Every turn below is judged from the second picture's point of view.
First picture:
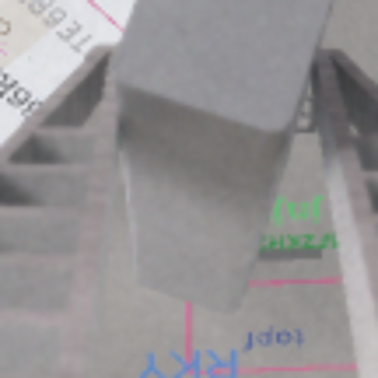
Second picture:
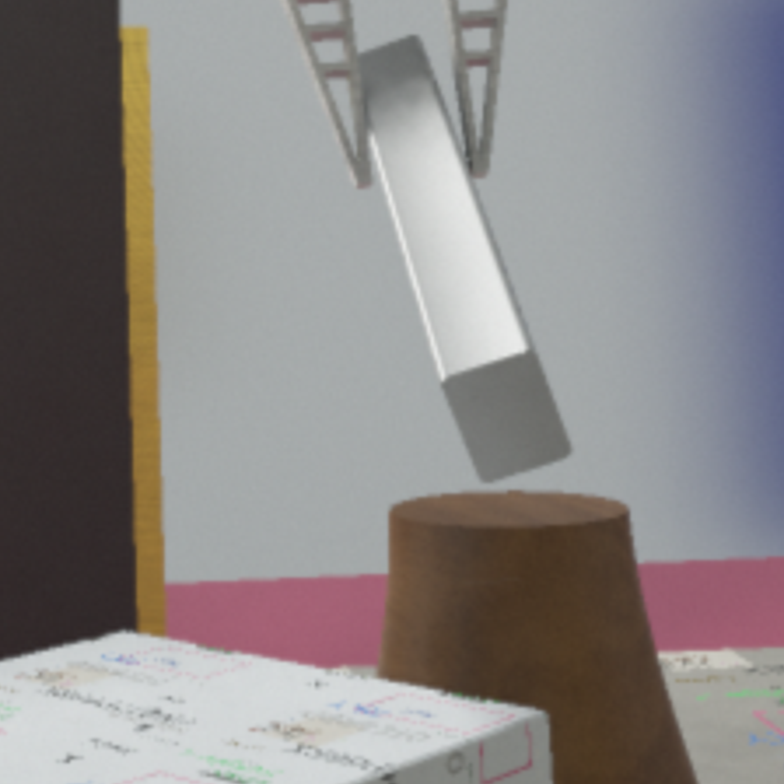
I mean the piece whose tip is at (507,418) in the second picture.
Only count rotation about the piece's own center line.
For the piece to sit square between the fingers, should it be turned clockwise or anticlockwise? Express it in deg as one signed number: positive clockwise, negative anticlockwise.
18
